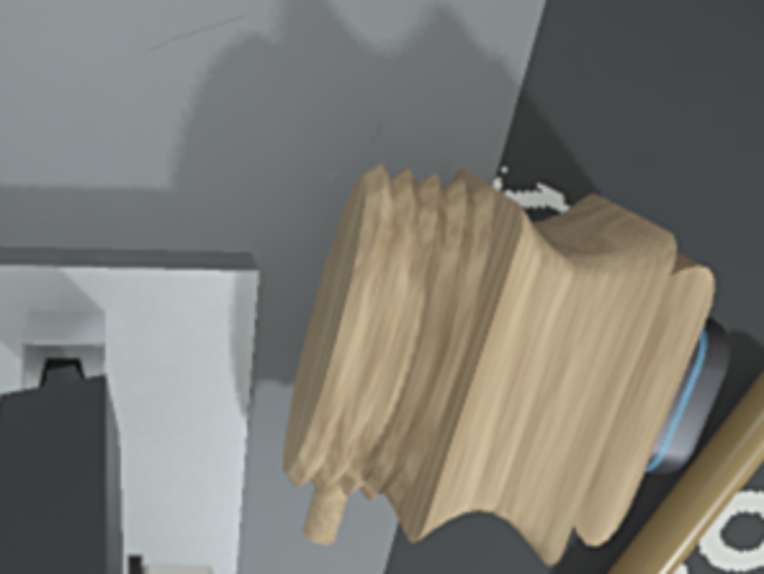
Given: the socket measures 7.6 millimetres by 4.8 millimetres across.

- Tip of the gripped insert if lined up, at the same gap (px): x=62, y=375
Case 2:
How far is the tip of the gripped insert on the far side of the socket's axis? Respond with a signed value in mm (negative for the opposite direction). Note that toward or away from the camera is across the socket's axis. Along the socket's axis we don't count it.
+0.3
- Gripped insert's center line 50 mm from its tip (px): x=49, y=529
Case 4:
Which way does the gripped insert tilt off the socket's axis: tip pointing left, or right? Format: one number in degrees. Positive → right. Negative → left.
0
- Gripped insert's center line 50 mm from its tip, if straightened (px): x=49, y=529
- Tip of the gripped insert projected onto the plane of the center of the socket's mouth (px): x=64, y=374
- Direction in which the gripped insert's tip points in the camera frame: [-0.01, -0.38, 0.93]
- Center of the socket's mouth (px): x=63, y=372
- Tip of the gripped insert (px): x=63, y=377
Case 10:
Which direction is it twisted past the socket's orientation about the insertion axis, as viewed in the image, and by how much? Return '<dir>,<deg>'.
counterclockwise,13
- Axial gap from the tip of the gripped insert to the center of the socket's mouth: 1.4 mm
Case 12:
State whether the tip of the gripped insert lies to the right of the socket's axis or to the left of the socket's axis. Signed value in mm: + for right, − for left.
+0.2
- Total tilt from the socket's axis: 0°
